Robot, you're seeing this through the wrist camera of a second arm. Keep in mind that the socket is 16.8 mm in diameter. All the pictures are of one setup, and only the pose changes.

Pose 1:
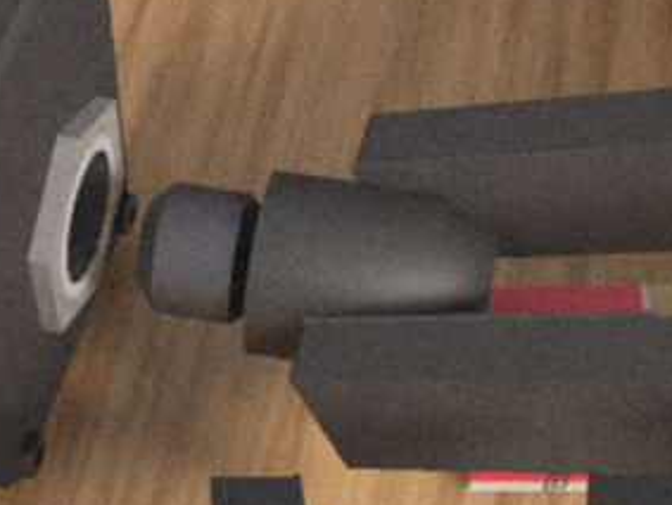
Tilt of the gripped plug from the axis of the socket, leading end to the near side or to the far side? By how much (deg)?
Near side, 2°
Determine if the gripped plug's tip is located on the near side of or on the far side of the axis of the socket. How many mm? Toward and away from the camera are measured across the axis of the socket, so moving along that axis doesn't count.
Near side, 1 mm
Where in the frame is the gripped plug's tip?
(147, 244)
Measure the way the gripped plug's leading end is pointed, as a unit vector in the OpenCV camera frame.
[-0.98, -0.16, 0.14]

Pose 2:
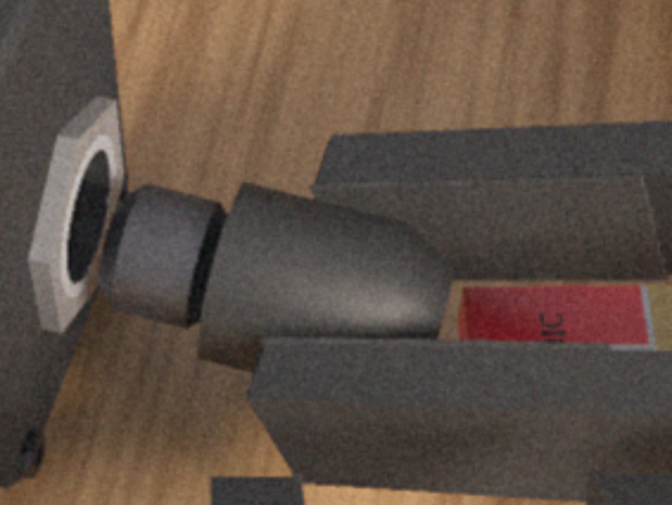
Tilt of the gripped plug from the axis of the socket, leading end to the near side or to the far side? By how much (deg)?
Near side, 3°
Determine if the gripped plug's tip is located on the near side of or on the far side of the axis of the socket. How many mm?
Far side, 1 mm
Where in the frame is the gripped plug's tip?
(112, 242)
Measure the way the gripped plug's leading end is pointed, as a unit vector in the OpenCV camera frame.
[-0.96, -0.26, 0.12]
